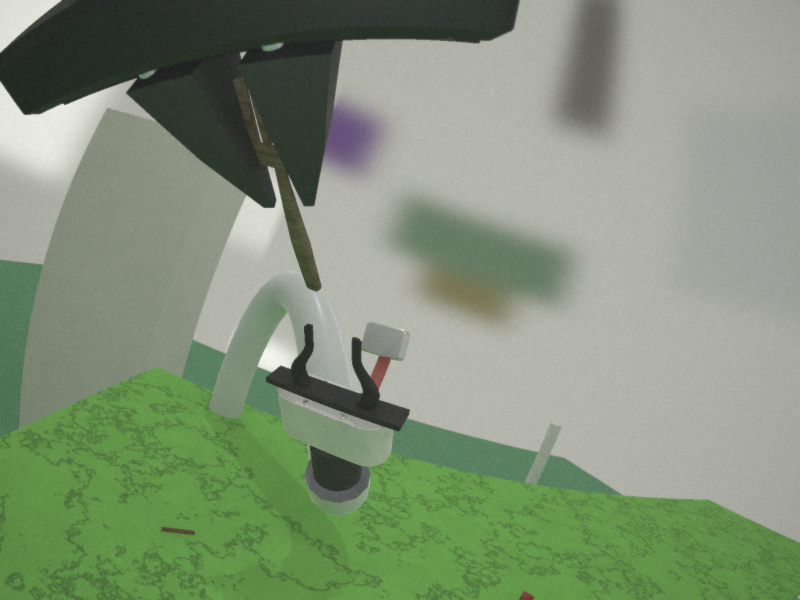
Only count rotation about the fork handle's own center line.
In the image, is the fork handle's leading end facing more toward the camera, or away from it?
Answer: Away
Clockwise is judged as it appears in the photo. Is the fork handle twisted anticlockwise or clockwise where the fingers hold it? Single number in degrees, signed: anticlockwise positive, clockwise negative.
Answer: -19
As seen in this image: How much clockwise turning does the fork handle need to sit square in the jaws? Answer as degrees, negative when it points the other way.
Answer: -19
